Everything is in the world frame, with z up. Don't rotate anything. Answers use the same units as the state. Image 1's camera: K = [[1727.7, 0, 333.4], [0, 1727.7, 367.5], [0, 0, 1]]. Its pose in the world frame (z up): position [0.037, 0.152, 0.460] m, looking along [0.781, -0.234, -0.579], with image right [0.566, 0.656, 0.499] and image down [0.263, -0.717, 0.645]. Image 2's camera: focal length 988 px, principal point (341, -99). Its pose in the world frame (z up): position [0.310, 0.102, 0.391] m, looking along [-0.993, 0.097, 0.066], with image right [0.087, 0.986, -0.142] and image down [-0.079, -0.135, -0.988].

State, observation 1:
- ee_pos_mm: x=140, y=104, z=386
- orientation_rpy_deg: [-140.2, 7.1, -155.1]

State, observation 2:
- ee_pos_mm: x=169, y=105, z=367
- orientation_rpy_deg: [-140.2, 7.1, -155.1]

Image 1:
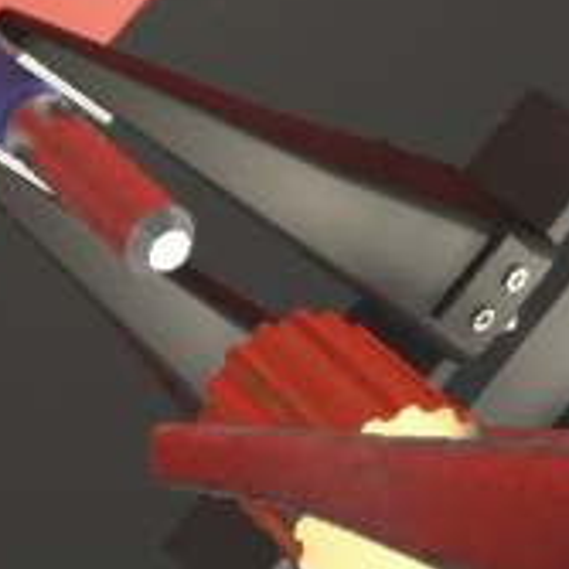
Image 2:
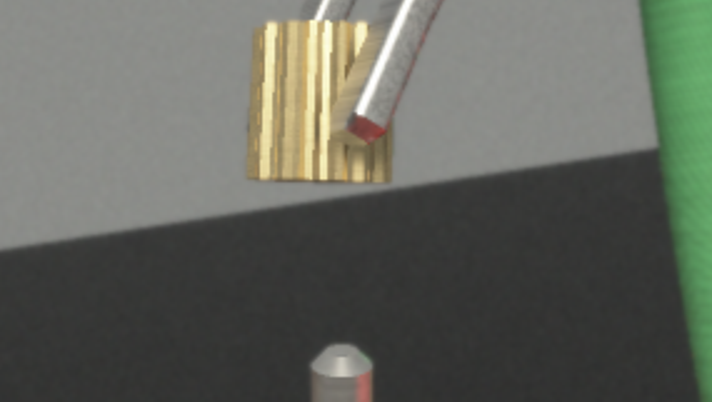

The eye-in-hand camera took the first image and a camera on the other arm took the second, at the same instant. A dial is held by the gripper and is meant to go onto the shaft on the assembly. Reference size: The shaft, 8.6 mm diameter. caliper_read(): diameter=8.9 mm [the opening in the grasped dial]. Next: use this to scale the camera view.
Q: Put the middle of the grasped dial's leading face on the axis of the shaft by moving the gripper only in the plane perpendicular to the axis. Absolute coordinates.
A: x=167, y=108, z=367
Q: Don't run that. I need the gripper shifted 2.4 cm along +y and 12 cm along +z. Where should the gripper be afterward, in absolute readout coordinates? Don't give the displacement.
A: x=169, y=129, z=487
